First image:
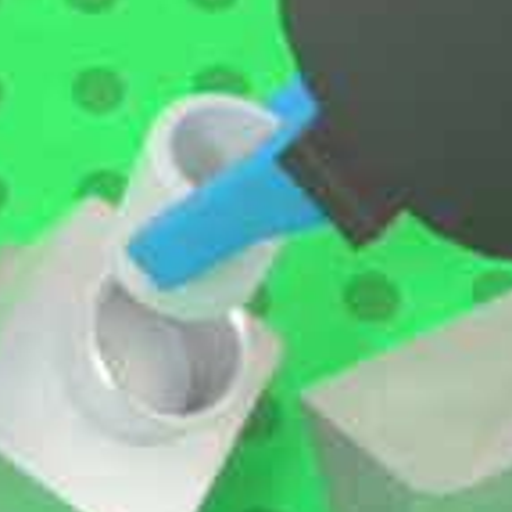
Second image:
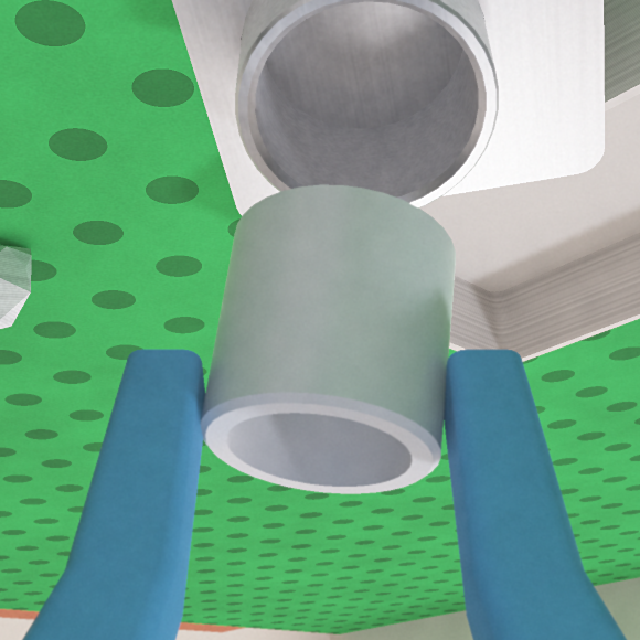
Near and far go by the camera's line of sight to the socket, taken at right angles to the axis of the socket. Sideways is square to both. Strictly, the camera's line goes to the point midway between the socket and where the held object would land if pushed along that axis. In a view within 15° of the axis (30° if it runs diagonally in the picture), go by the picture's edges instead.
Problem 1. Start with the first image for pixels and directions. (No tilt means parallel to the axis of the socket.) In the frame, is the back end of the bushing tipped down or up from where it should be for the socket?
up

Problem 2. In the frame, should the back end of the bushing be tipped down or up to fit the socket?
down

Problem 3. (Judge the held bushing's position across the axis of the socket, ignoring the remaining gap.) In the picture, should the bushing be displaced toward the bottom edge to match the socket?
Yes

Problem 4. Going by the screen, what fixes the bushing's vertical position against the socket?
Bring it lower

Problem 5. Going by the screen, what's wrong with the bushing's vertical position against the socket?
It's high
